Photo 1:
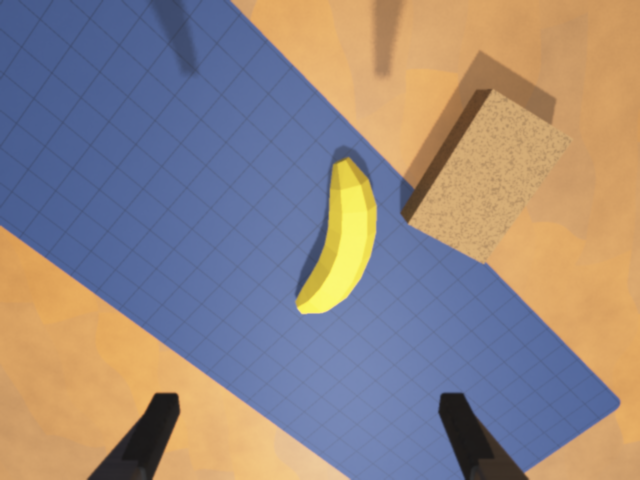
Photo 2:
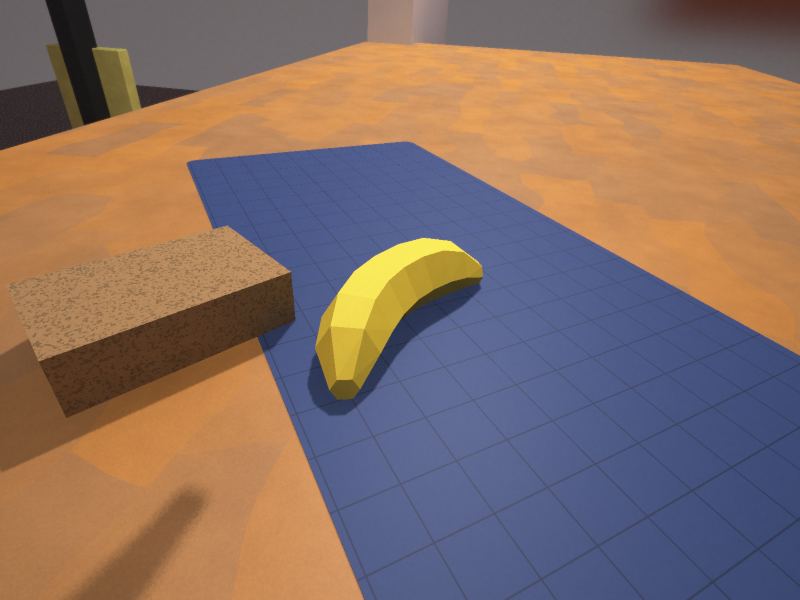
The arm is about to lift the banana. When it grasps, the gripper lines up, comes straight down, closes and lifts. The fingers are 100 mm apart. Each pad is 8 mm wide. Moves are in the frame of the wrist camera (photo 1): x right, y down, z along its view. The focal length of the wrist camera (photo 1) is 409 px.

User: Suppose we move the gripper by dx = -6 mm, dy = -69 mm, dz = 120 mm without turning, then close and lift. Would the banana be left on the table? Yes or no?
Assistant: No

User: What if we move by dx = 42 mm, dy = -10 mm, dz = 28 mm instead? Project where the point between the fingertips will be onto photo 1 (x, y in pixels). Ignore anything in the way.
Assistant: (404, 356)

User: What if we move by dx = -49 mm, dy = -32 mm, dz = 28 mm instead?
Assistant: (203, 308)

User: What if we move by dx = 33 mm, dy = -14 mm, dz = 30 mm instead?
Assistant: (382, 347)
